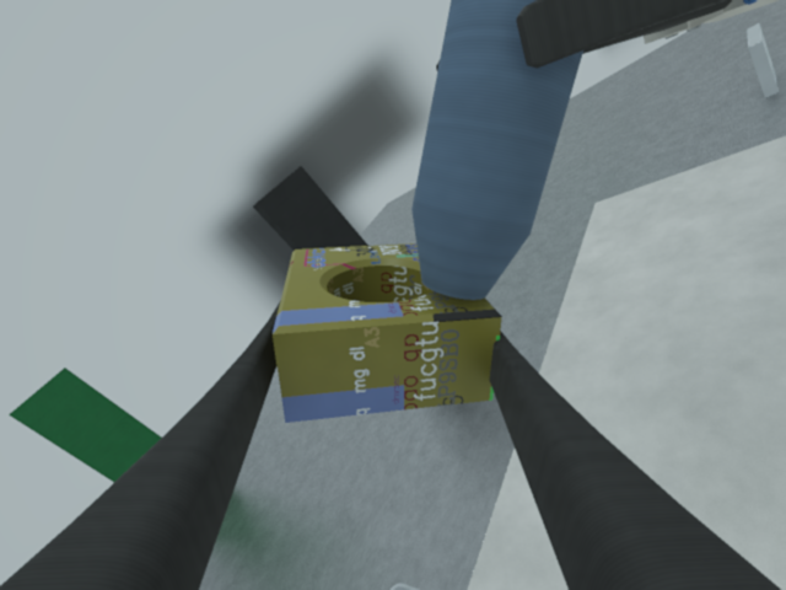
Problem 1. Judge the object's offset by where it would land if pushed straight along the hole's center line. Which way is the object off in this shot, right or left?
It's off to the right.
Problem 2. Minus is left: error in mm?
21.4 mm
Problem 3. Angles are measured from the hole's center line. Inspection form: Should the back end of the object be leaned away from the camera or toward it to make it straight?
The back end should be leaned 4.7° toward the camera.
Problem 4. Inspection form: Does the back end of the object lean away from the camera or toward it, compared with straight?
The back end leans 4.7° away from the camera.
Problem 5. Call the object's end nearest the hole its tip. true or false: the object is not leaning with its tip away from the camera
true
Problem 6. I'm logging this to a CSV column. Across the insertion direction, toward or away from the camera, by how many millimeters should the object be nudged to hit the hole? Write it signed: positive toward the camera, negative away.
-12.6
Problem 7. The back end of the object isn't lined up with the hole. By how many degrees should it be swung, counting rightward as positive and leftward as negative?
-10.1°
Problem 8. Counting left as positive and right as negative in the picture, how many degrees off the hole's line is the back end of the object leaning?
-10.1°
